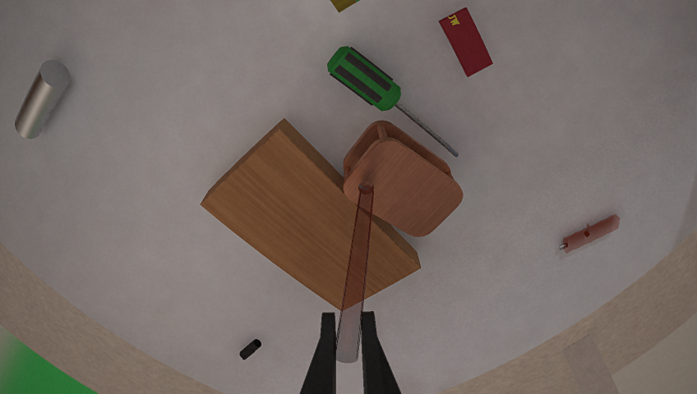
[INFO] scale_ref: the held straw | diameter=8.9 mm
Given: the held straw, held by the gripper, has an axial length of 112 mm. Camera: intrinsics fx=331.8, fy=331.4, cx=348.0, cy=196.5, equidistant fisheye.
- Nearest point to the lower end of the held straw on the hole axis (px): x=366, y=193
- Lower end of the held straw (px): x=366, y=191
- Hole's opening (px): x=366, y=187
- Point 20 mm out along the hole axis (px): x=368, y=205
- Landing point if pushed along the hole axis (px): x=366, y=185
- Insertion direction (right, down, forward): [-0.02, -0.55, 0.84]
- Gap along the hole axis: 6.8 mm
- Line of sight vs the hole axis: 32°
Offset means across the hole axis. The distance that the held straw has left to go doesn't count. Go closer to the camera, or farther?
Farther.
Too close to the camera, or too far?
Too close.
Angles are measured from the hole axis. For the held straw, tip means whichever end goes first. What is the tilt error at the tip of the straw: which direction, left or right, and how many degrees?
Right, 7°
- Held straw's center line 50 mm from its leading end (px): x=360, y=245
